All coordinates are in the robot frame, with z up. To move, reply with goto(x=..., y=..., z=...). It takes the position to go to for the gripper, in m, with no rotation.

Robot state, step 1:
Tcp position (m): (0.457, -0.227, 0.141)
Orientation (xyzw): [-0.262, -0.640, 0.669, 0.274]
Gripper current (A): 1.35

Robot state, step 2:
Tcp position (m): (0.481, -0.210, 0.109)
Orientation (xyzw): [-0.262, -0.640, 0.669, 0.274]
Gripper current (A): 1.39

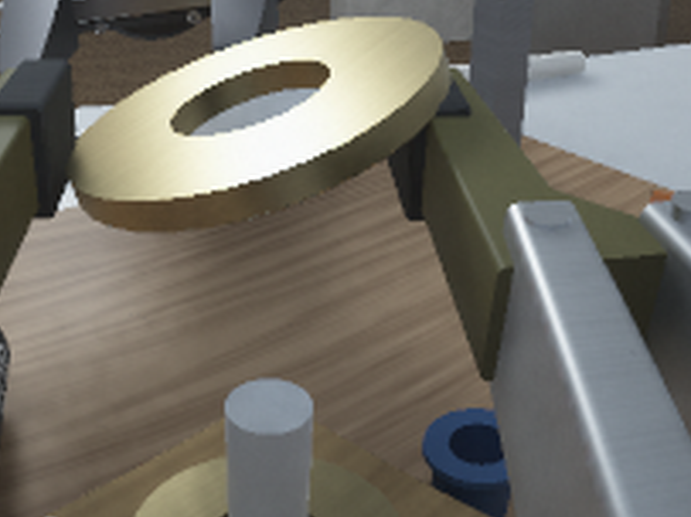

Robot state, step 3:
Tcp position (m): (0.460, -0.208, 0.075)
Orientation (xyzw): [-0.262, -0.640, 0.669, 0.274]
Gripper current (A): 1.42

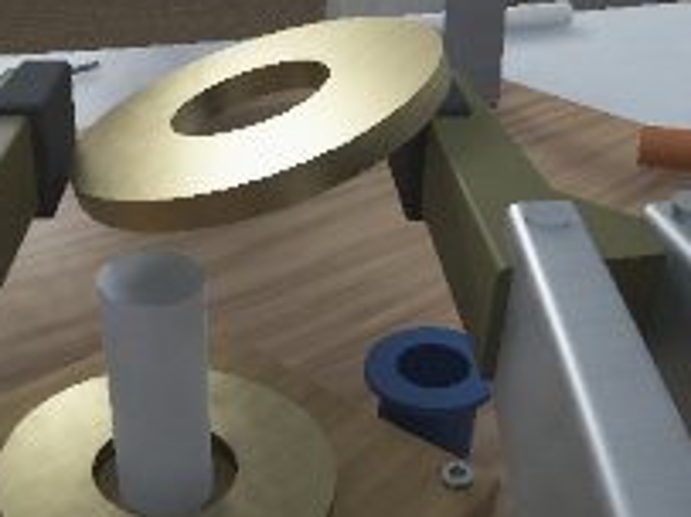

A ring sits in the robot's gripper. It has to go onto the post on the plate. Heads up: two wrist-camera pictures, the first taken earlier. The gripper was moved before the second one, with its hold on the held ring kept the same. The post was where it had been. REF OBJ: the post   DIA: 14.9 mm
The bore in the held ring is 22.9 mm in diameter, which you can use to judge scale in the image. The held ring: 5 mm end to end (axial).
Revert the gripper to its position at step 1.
goto(x=0.457, y=-0.227, z=0.141)

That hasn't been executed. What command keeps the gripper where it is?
goto(x=0.460, y=-0.208, z=0.075)
